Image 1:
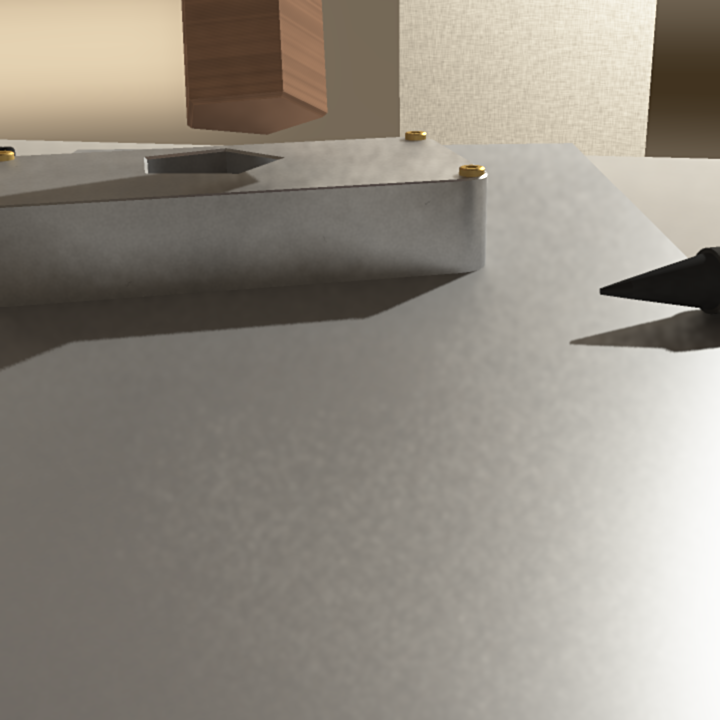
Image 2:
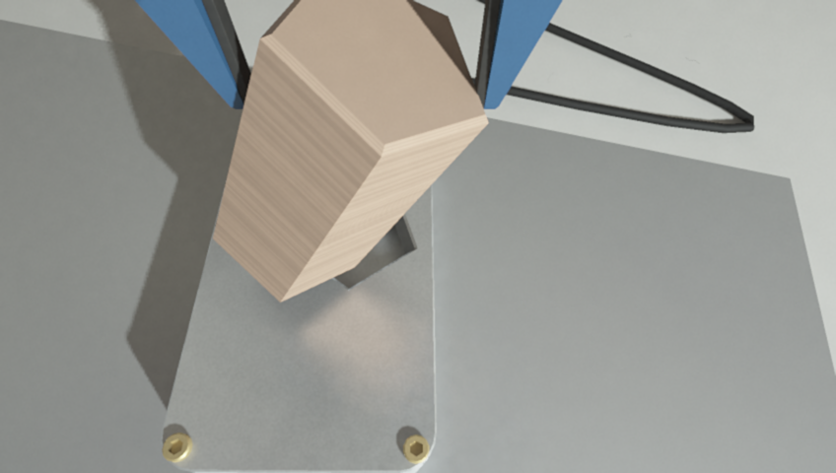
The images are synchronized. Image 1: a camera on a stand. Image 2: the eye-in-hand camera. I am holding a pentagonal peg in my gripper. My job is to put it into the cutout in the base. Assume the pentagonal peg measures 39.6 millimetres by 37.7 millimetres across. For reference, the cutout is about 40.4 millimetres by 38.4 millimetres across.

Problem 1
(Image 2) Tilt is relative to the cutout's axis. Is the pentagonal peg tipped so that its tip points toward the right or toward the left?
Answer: Its tip points toward the left.
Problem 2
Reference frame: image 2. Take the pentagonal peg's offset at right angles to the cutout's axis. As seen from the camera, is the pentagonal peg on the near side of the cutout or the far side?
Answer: near
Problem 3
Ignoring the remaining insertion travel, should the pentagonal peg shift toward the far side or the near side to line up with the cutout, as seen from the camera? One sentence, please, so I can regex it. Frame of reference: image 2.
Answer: It should shift toward the far side.
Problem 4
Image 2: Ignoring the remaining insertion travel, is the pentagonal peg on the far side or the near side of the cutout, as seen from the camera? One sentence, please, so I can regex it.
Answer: It is on the near side.
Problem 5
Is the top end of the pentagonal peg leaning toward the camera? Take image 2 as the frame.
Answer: Yes
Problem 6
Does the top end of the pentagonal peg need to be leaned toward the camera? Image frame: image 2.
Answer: No
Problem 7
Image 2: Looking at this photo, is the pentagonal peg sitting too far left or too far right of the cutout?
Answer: It's sitting too far left.
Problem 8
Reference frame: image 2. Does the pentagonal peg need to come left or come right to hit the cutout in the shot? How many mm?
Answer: Right, 19.3 mm
